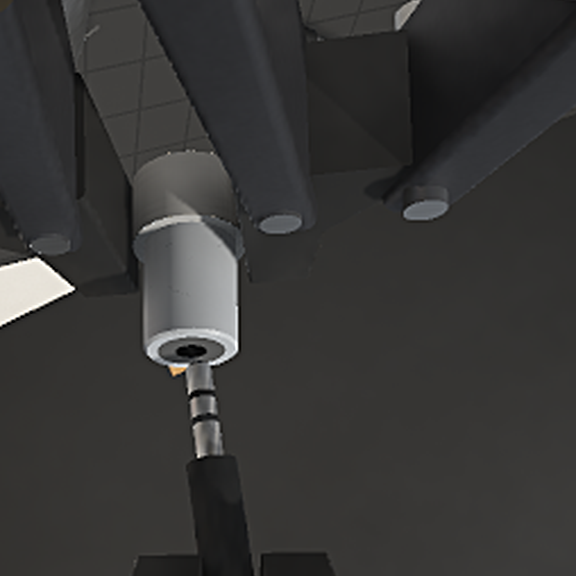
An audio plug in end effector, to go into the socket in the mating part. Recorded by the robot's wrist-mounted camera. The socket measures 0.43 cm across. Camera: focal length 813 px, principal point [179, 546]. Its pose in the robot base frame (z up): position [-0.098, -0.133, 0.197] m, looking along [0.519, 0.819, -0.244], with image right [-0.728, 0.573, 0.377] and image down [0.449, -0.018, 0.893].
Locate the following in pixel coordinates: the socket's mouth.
[191, 351]
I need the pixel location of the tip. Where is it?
[197, 365]
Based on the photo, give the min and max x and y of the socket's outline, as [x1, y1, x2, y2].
[175, 344, 207, 357]
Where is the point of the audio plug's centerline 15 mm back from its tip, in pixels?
[212, 470]
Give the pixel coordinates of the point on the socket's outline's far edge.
[191, 357]
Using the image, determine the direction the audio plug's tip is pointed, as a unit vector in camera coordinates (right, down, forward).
[-0.13, -0.97, 0.22]
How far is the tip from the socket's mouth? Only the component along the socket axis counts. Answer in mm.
1.5 mm
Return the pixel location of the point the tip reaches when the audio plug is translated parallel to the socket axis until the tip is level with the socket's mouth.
[197, 354]
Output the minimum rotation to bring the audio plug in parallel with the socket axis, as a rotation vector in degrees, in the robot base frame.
[1, 7, 1]
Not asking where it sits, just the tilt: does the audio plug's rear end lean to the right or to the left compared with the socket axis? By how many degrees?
7° right
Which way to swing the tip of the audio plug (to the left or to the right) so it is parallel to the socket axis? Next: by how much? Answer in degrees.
7° right
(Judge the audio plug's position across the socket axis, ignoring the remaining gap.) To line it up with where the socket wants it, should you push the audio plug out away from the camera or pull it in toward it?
Pull in
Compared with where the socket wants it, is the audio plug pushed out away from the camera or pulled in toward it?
Pushed out
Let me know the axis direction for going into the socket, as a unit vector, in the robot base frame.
[-0.35, 0.14, -0.93]
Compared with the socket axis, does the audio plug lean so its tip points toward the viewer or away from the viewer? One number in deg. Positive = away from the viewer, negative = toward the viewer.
3
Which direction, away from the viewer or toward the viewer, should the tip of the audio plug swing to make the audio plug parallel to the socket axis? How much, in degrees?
3° toward
